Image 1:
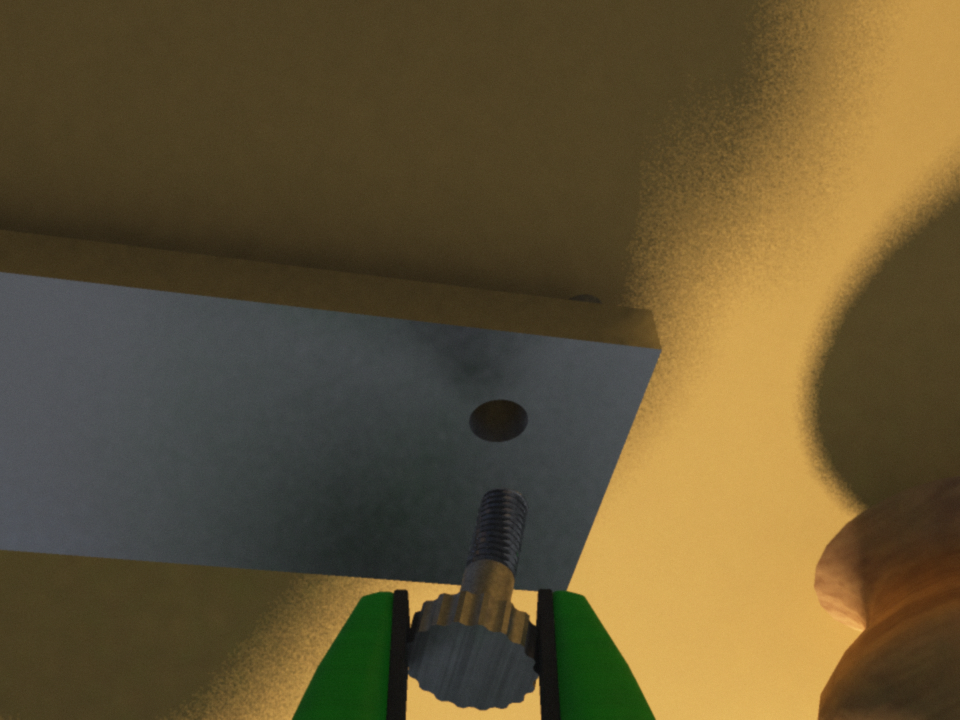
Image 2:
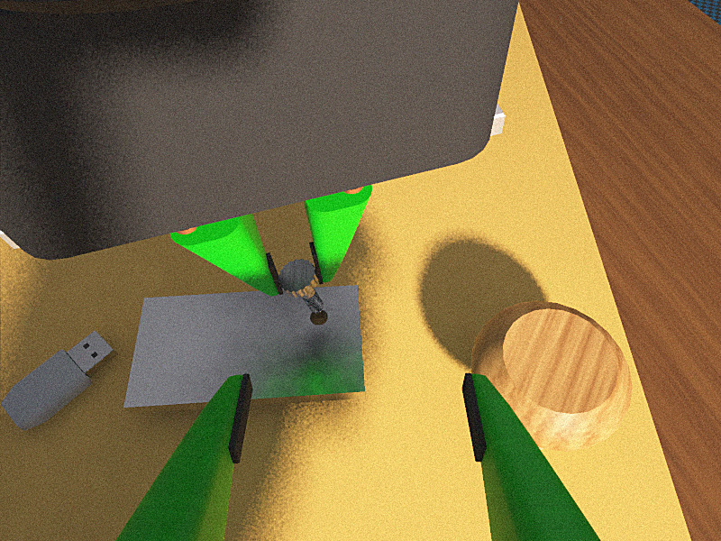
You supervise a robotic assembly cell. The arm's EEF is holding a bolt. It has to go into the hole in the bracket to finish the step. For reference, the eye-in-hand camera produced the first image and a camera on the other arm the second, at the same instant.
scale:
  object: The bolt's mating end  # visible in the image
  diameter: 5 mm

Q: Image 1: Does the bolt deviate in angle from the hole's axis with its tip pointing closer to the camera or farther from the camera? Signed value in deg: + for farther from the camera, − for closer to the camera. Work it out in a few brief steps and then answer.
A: If it were straight, the bolt would be seen about 49° from end-on
It's seen about 45° from end-on
Its back end leans 49 - 45 = 4° closer to the camera, so its tip points farther from the camera
=> 4
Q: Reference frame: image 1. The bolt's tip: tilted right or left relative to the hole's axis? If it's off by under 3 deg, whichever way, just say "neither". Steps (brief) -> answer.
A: Tip at (504, 503)
20 mm back along its center line: (471, 662)
If it were straight, that would be at (521, 674)
The difference has a component of 48.6 px left
At about 11.35 px/mm, that's 48.6 / 11.35 = 4.3 mm
Its back end leans asin(4.3 / 20) = 12° that way, so its tip points right
=> right
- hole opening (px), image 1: (498, 421)
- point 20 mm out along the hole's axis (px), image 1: (513, 569)
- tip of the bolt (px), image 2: (317, 307)
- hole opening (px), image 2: (318, 317)
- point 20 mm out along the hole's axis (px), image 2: (313, 288)
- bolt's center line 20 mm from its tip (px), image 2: (297, 276)
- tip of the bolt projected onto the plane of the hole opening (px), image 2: (319, 321)
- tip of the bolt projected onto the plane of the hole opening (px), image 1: (497, 431)
